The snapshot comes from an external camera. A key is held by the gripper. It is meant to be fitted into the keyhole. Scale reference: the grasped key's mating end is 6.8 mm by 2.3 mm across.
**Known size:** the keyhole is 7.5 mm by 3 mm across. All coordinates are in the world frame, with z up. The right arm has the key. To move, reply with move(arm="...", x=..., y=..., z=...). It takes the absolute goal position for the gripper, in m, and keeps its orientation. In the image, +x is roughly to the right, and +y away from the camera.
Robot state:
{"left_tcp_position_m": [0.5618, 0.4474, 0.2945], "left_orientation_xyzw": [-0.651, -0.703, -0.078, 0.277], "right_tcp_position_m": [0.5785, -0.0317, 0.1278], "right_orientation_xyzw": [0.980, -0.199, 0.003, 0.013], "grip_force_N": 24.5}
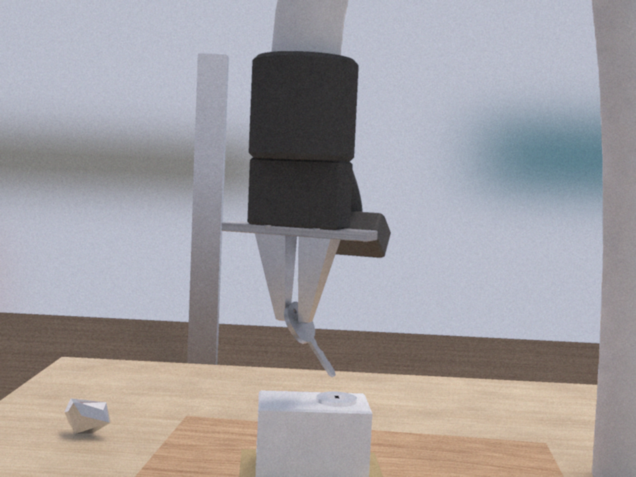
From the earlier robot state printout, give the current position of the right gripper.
[0.5785, -0.0317, 0.1278]

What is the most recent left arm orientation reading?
[-0.651, -0.703, -0.078, 0.277]

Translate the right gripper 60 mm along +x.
move(arm="right", x=0.6385, y=-0.0317, z=0.1278)
